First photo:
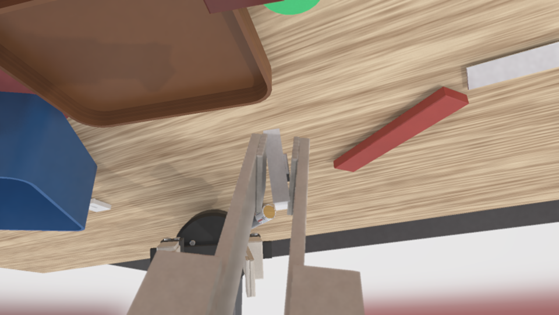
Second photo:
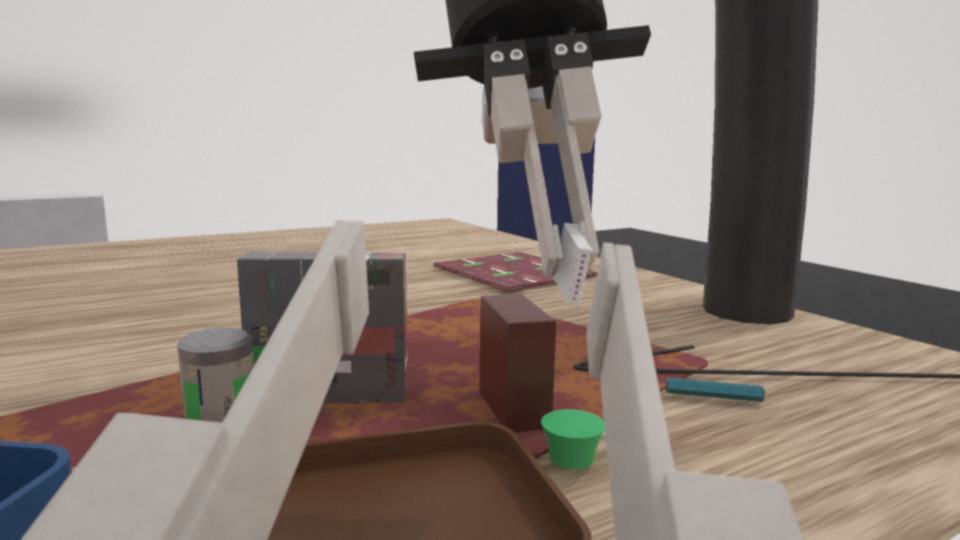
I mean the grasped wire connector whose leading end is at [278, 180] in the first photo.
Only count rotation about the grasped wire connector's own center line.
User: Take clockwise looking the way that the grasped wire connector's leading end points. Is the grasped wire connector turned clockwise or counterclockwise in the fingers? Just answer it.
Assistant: Counterclockwise
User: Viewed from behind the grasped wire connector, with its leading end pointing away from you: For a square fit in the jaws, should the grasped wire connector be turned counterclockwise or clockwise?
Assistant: Clockwise
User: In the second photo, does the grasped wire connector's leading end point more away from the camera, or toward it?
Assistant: Toward
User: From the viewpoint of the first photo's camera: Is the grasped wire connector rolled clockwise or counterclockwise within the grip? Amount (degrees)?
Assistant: 14 degrees counterclockwise
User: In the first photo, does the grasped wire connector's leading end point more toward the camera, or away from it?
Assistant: Away
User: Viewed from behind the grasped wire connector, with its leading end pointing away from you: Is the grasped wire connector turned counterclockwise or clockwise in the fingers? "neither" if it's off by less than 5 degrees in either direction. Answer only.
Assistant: Counterclockwise
